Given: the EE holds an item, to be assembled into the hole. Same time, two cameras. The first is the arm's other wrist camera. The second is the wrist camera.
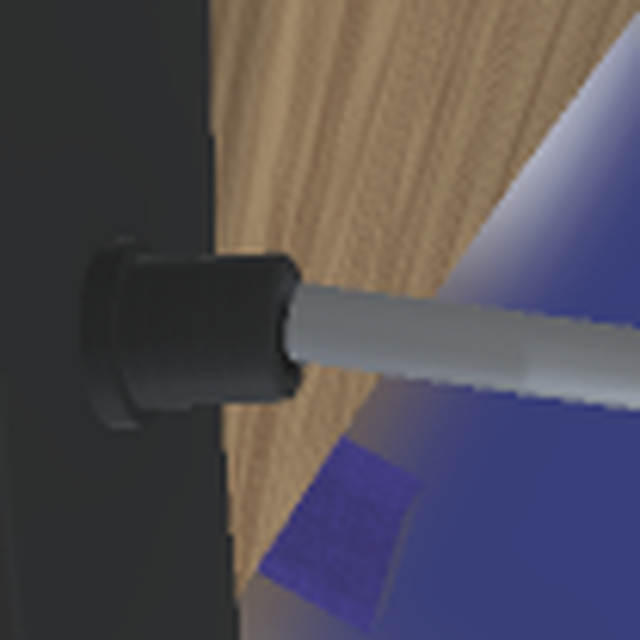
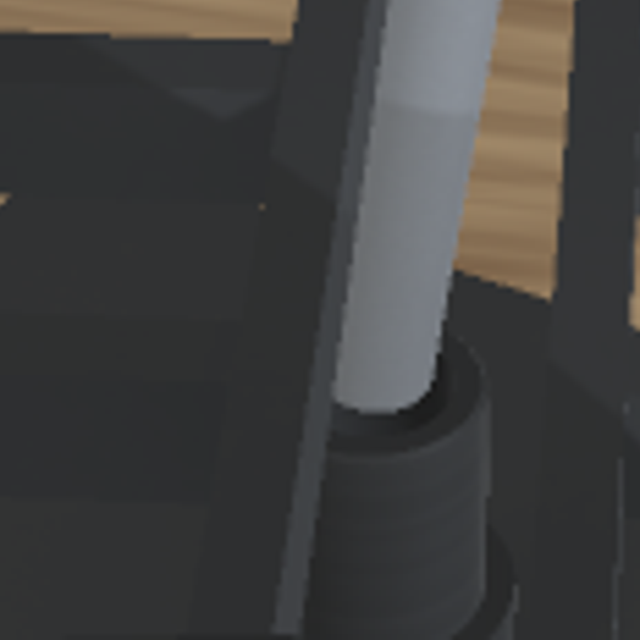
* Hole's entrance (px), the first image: (290, 327)
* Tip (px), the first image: (298, 321)
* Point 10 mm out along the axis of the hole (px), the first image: (382, 323)
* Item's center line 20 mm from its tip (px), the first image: (484, 347)
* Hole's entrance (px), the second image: (375, 384)
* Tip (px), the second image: (373, 367)
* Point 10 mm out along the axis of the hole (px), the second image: (375, 259)
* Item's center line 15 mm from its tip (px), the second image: (402, 194)
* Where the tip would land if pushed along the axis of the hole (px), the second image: (373, 377)
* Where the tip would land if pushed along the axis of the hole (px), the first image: (291, 321)
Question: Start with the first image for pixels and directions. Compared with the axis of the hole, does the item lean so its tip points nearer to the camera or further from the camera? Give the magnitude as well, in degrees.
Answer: 0.9° further
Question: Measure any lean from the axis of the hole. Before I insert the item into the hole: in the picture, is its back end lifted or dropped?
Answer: Dropped
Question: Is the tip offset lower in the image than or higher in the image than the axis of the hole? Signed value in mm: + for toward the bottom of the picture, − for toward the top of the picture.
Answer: -0.5
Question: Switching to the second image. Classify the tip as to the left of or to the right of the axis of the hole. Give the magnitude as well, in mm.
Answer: 0.2 mm left
